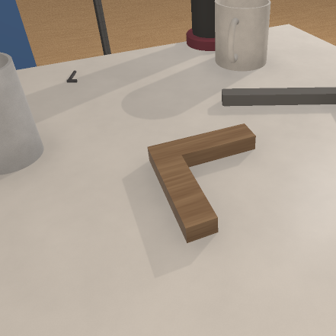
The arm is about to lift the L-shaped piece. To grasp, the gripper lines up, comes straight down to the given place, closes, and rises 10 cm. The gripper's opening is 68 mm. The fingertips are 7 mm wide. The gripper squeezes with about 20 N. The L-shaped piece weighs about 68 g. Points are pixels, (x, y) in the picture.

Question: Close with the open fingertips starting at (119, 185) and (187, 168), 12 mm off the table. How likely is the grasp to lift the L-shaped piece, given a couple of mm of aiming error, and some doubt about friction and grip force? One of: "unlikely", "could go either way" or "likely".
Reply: could go either way
